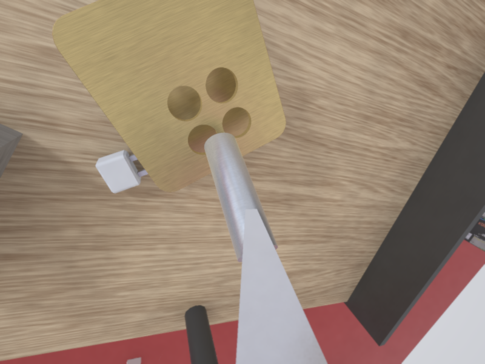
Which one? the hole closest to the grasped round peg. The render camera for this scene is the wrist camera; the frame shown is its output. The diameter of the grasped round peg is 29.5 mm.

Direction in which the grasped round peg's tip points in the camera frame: [-0.30, -0.82, 0.49]
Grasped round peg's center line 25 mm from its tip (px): [227, 166]
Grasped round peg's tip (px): [220, 144]
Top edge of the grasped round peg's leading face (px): [221, 132]
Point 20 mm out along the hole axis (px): [208, 146]
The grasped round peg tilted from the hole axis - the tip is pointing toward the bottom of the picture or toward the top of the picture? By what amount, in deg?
29° up
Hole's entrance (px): [203, 140]
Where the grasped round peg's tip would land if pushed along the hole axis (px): [215, 138]
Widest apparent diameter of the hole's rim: 31 px
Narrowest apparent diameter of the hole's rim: 30 px
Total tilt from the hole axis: 29°
